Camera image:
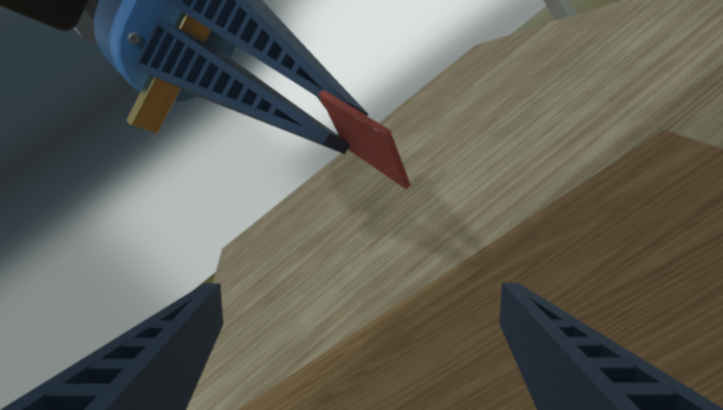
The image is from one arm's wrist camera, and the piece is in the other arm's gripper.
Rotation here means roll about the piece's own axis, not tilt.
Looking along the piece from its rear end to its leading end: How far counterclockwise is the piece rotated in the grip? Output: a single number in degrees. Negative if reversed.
+27
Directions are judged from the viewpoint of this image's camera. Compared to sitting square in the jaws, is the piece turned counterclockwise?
No
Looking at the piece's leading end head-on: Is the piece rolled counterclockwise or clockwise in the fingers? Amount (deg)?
27 deg clockwise
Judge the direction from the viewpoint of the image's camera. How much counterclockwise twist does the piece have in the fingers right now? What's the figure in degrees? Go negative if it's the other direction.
-27
